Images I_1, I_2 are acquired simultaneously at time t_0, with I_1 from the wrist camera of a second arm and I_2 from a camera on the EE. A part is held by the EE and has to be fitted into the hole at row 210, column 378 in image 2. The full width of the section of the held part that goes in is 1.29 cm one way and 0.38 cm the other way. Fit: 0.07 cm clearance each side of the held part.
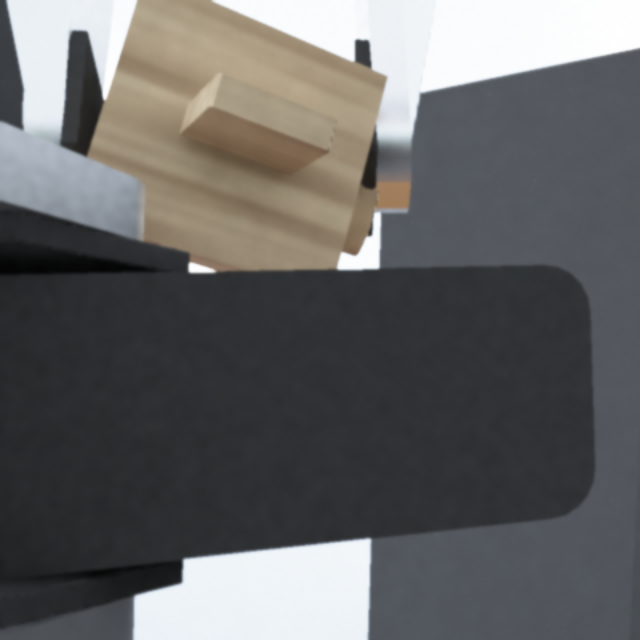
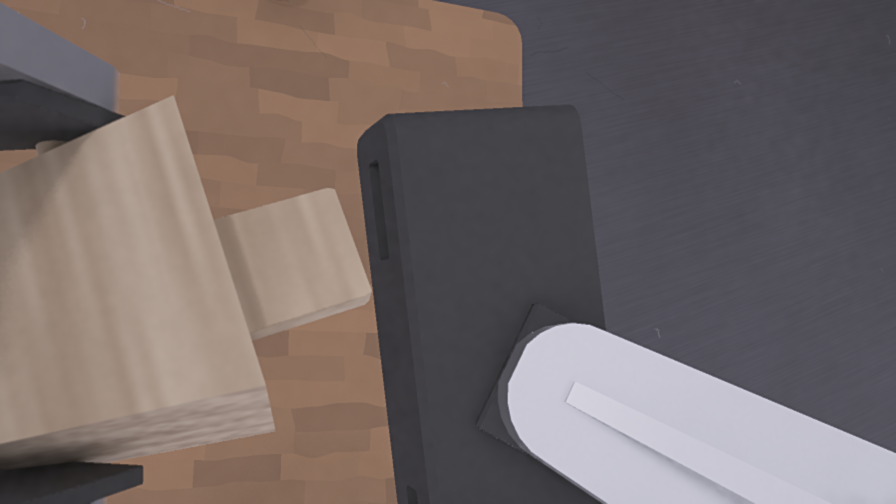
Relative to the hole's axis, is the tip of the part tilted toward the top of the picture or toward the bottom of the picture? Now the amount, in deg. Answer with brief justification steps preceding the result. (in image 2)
Tip at [351, 244]
30 mm back along its center line: [66, 330]
If it were straight, that would be at [51, 275]
The difference has a component of 56.4 px toward the bottom of the picture
At about 10.13 px/mm, that's 56.4 / 10.13 = 5.6 mm
Its rear end leans asin(5.6 / 30) = 11° that way, so its tip points toward the top of the picture
=> Up, 11°
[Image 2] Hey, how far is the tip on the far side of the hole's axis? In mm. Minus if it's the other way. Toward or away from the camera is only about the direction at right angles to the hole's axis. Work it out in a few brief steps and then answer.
Tip at [351, 244], hole at [378, 210]
Gap along the axis ≈ 10.9 mm
Pushed straight in, it lands at [445, 234]
Its miss has a component of 62.7 px nearer to the camera
Scale that way ≈ 2.32 px/mm
Offset = 62.7 / 2.32 = 27.0 mm
=> -27.0
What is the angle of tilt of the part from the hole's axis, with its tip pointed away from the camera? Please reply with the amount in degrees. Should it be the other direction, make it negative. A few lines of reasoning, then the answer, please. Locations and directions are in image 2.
If it were straight, the part would be seen about 77° from end-on
It's seen about 81° from end-on
Its rear end leans 81 - 77 = 4° further from the camera, so its tip points nearer to the camera
=> -4
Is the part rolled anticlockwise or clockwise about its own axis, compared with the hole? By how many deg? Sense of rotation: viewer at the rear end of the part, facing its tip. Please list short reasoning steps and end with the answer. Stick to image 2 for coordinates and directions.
Across its tip, its midline runs from [333, 195] to [370, 295]
Matched to the hole, that would run from [335, 190] to [368, 297]
So it's rolled about 18° anticlockwise
=> Anticlockwise, 18°
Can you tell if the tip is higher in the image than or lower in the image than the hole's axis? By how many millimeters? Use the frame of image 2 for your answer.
Lower, 3.9 mm
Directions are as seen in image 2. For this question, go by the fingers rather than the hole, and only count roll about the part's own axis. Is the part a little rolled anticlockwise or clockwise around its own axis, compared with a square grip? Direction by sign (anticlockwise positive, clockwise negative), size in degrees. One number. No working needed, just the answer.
17
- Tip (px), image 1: [276, 112]
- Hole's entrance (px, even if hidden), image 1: [358, 374]
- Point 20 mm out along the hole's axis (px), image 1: [326, 364]
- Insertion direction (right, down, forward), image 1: [0.38, 0.02, -0.93]
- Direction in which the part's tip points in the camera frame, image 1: [0.54, -0.06, -0.84]
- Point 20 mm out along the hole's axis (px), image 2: [237, 223]
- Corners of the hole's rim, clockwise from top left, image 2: [368, 164], [377, 158], [389, 259], [379, 260]
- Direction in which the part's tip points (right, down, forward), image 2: [0.92, -0.29, 0.26]
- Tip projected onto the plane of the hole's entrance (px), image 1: [289, 94]
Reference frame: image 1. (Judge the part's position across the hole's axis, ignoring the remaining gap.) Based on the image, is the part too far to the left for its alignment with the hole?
Yes
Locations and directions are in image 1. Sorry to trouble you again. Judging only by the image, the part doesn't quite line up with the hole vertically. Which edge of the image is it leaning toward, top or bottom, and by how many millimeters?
Top, 26.6 mm
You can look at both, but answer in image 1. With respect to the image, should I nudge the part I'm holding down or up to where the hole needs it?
down
